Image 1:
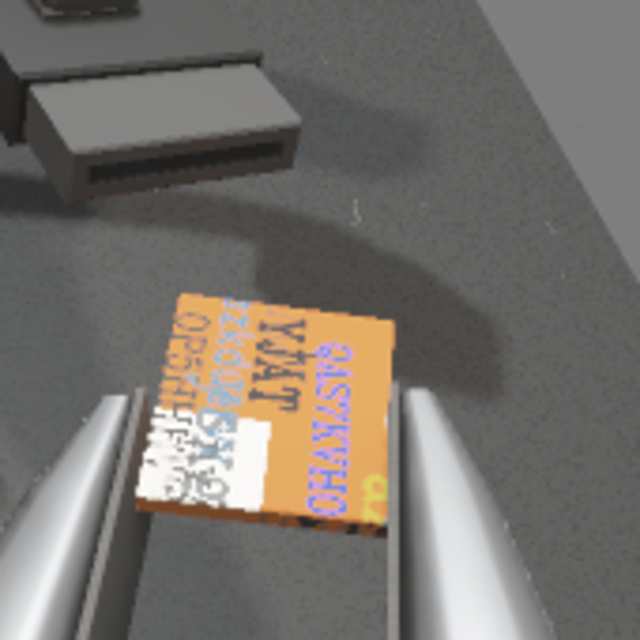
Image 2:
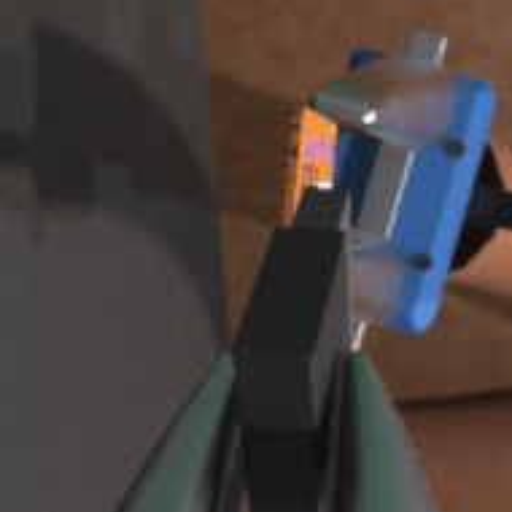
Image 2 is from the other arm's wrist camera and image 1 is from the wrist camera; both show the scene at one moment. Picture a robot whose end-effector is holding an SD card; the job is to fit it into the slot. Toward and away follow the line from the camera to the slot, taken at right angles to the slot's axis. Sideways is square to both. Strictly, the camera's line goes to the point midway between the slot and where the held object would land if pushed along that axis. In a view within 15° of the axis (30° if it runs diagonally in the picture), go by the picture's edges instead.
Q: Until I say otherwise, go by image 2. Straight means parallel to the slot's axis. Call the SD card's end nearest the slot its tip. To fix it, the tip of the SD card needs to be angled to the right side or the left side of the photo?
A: It needs to be angled to the right side.
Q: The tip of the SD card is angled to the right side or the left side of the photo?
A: It is angled to the left side.
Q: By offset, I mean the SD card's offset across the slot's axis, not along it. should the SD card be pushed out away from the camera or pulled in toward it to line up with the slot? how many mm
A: pushed out away from the camera, 2.2 mm
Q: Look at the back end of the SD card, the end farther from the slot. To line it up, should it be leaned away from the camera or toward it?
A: Toward it
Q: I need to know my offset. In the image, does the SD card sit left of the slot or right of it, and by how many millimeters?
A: Left of it, 10.5 mm
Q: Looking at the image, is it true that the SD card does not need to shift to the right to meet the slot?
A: No
